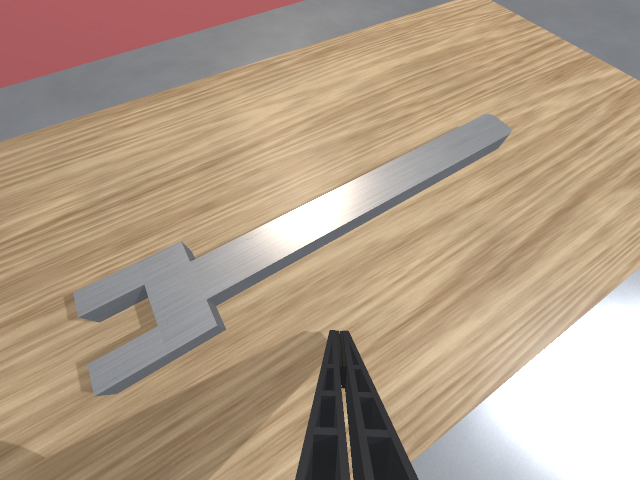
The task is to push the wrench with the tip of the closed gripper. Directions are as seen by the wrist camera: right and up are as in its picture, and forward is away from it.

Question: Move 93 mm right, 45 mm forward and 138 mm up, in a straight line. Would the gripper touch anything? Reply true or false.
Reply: false
